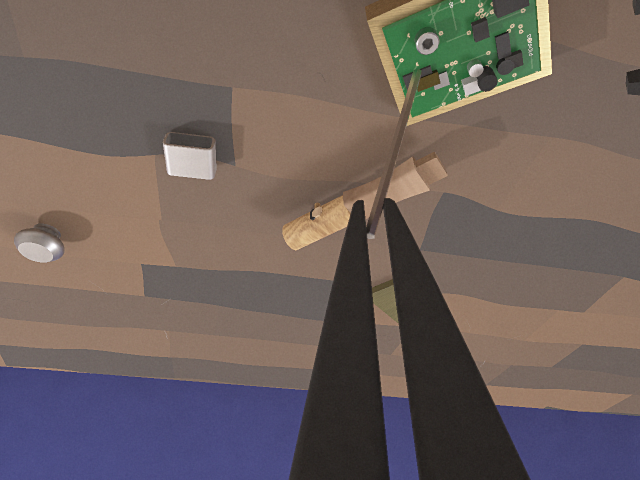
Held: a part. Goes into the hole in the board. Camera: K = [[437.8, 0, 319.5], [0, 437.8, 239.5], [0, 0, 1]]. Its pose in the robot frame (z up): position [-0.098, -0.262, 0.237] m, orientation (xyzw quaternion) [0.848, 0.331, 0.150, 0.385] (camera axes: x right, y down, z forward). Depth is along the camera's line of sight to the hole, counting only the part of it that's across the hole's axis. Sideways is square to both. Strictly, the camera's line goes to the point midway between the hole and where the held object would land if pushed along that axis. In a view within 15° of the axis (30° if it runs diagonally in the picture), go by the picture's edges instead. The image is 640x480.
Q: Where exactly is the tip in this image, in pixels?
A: (417, 71)
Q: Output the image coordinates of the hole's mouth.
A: (428, 44)
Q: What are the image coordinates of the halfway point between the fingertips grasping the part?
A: (373, 204)
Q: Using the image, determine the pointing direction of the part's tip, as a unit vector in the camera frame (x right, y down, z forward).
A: [0.29, -0.81, 0.50]
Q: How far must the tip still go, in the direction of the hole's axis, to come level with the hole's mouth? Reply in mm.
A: 9 mm
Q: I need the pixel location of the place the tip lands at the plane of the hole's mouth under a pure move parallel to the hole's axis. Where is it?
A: (413, 58)
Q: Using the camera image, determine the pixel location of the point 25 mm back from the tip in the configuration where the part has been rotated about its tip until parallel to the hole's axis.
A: (429, 112)
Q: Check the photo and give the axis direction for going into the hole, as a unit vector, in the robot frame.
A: [0.00, 0.00, -1.00]
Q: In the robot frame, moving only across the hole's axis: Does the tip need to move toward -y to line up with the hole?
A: no
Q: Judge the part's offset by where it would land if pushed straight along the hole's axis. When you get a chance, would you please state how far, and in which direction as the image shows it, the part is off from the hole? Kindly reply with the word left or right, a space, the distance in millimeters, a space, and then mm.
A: left 6 mm
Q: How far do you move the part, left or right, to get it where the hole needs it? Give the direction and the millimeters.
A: 6 mm right
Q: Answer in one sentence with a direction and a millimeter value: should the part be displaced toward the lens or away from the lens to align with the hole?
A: It should be displaced 3 mm toward the lens.
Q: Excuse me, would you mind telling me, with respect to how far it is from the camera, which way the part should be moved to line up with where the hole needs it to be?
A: Nearer the camera
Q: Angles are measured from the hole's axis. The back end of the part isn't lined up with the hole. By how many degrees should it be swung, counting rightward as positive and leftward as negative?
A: +19°
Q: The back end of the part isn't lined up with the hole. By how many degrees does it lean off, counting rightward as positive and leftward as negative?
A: -19°
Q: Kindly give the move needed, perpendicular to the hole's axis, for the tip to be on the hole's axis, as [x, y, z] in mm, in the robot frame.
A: [-0.5, 6.6, 0.0]
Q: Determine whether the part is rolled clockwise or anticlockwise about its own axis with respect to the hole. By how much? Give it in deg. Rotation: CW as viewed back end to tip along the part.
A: Unclear from this view: probably between 38 degrees clockwise and 9 degrees clockwise. I'd look again from closer, or from another side.
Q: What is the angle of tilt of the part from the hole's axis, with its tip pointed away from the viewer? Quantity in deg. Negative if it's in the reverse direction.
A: -1
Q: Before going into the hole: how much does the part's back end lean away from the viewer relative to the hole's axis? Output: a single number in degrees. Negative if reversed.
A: 1
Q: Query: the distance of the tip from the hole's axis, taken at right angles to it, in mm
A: 7 mm
